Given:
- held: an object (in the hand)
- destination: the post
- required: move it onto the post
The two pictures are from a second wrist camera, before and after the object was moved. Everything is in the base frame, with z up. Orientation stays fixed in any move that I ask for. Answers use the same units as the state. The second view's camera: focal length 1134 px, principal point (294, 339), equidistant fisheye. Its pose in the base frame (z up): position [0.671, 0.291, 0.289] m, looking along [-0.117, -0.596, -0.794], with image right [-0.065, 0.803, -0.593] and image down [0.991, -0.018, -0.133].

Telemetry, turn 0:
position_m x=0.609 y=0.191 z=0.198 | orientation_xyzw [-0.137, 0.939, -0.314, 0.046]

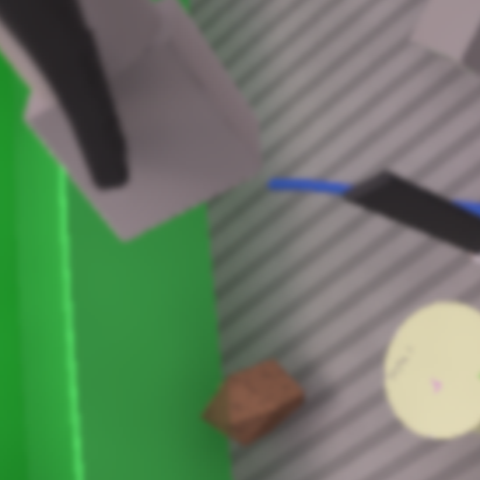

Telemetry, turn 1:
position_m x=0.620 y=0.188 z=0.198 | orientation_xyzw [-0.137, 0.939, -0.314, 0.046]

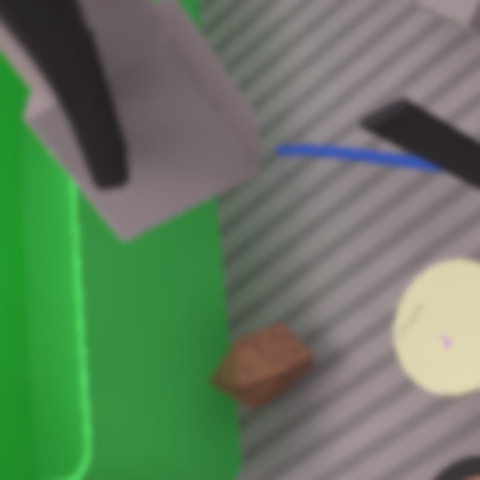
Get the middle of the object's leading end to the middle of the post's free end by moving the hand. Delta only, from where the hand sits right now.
x=-0.019 y=0.006 z=-0.035

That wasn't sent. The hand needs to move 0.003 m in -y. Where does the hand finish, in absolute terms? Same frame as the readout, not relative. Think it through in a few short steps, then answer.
Now at x=0.620 y=0.188 z=0.198
Move by x=0.000 y=-0.003 z=0.000
x: 0.620 + 0.000 = 0.620
y: 0.188 - 0.003 = 0.185
z: 0.198 + 0.000 = 0.198
Final answer: x=0.620 y=0.185 z=0.198
